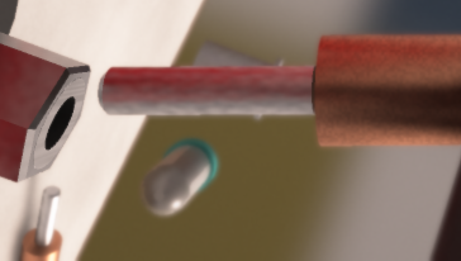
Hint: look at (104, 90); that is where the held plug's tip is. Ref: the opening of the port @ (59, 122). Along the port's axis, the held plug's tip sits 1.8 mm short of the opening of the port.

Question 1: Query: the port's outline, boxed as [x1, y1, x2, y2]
[44, 96, 74, 149]
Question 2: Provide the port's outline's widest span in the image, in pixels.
59 px
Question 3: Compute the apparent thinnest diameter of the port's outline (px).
16 px
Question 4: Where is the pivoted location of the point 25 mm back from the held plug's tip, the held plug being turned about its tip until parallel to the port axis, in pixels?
(386, 195)
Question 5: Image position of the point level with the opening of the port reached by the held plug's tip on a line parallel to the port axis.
(83, 83)
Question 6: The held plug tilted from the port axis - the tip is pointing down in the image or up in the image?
down
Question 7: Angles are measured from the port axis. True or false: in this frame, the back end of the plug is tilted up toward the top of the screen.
True
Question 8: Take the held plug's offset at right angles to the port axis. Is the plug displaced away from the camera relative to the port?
Yes
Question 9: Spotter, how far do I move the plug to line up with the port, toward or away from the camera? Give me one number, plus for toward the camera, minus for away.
+1.0 mm
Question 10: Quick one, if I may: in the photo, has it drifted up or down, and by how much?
Up, 3.5 mm
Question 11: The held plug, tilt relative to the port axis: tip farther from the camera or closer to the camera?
farther
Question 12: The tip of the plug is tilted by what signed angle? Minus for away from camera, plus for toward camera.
-8.6°
